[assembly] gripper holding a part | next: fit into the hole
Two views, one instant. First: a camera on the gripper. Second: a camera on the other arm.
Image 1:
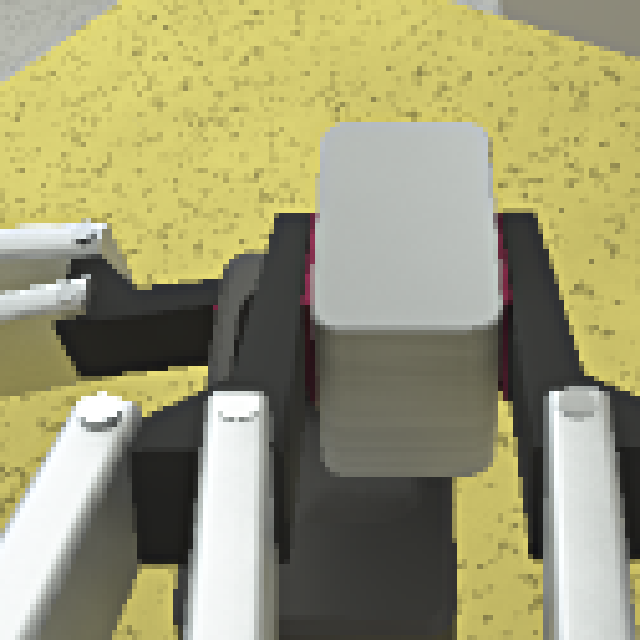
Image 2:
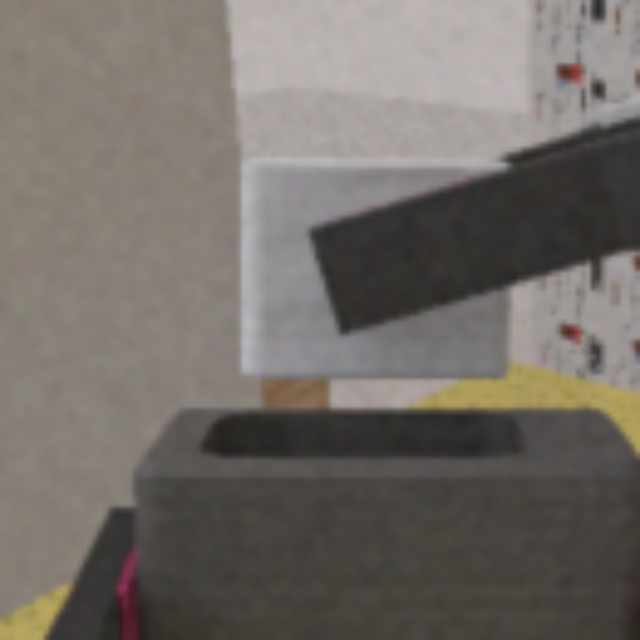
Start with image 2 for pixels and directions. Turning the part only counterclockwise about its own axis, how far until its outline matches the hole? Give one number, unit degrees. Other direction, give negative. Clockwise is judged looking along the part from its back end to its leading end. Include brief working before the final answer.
Across its leading end, its midline runs from (248, 363) to (501, 365)
Matched to the hole, that would run from (248, 363) to (501, 366)
So it's rolled about 1° counterclockwise
Answer: -1

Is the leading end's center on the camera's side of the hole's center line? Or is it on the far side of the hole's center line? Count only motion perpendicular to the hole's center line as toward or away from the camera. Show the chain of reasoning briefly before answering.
Image 2: leading end at (375, 364), hole at (364, 433)
Image 1: leading end at (407, 365), hole at (327, 391)
Let g be the gap along the axis, d the offset away from image 2's camera, and s the offset to the right in image 2
s ≈ 1.5 mm
In image 2 it looks 10.2 mm out along the axis: 0.97 g + 0.22 d = 10.2
In image 1 it looks 11.8 mm across the axis (right is positive): 1.0 d - 0.09 s = 11.8
Solving: g = 7.8 mm, d = 11.9 mm
Answer: Far side

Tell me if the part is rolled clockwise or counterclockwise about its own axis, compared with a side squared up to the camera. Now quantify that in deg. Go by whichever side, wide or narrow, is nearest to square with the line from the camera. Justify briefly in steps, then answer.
Across its leading end, its midline runs from (248, 363) to (501, 365)
Square to the camera, that would run from (248, 363) to (501, 366)
So it's rolled about 1° counterclockwise
Answer: Counterclockwise, 1 deg

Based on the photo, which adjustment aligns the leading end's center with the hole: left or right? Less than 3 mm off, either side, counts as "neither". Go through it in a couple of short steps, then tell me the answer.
Leading end at (375, 364), hole at (364, 433)
Gap along the axis ≈ 7.7 mm
Pushed straight in, it lands at (375, 415)
Its miss has a component of 10.5 px right
Scale that way ≈ 6.8 px/mm
Offset = 10.5 / 6.8 = 1.5 mm
Answer: neither
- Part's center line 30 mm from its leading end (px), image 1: (405, 218)
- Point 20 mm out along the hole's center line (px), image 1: (321, 299)
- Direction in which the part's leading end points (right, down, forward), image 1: [0.01, 0.78, 0.62]
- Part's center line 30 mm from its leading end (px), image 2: (377, 163)
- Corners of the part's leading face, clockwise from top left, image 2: (254, 351), (494, 353), (509, 380), (241, 378)
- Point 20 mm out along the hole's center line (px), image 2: (364, 294)
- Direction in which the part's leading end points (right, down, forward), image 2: [-0.01, 0.99, 0.16]
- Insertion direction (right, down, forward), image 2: [0.00, 0.99, 0.16]
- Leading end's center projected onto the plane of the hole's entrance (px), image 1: (408, 399)
